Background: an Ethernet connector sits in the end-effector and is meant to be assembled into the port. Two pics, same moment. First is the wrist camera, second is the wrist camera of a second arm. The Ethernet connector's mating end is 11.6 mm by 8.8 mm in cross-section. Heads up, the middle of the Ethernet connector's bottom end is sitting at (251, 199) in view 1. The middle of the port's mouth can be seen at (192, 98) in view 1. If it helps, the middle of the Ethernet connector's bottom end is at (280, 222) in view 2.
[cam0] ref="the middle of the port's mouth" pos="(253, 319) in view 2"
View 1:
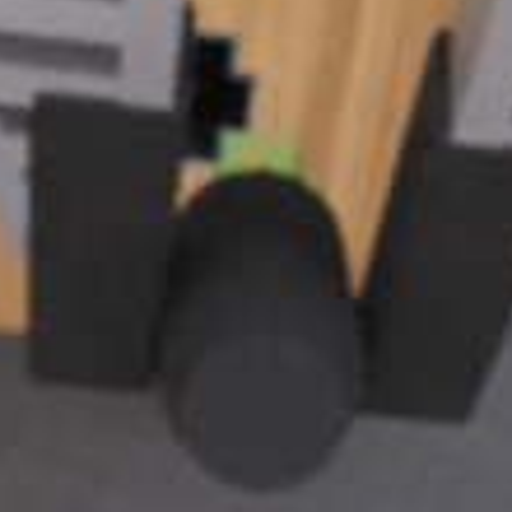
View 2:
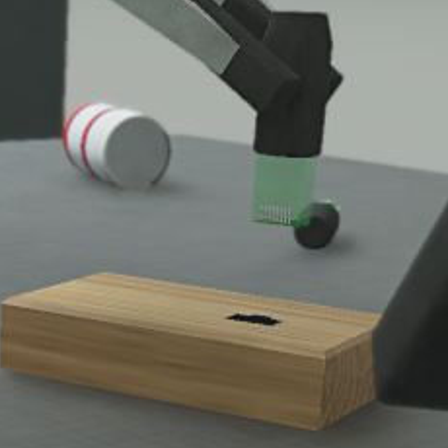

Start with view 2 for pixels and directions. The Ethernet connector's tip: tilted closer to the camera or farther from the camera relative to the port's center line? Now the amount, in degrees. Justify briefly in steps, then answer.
If it were straight, the Ethernet connector would be seen about 82° from end-on
It's seen about 81° from end-on
Its back end leans 82 - 81 = 1° closer to the camera, so its tip points farther from the camera
So: 1 deg farther
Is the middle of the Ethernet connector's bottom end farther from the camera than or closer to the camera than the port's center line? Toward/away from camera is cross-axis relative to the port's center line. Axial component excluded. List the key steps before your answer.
View 2: tip at (280, 222), port at (253, 319)
View 1: tip at (251, 199), port at (192, 98)
Let g be the gap along the axis, d the offset away from view 2's camera, and s the offset to the right in view 2
s ≈ 3.9 mm
In view 2 it looks 22.0 mm out along the axis: 0.98 g + 0.21 d = 22.0
In view 1 it looks 5.1 mm across the axis (right is positive): 0.95 d + 0.31 s = 5.1
Solving: g = 21.6 mm, d = 4.1 mm
So: farther
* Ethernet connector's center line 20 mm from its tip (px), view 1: (256, 283)
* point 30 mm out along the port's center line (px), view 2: (266, 185)
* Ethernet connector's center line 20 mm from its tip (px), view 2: (289, 130)
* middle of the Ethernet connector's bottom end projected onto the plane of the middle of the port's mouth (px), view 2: (271, 317)
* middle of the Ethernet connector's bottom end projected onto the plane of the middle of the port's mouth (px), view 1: (245, 125)
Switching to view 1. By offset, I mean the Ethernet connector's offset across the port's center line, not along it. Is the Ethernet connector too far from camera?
Yes
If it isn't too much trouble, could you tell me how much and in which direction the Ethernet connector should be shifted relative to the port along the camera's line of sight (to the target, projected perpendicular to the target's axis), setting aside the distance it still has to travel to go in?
2.7 mm toward the camera
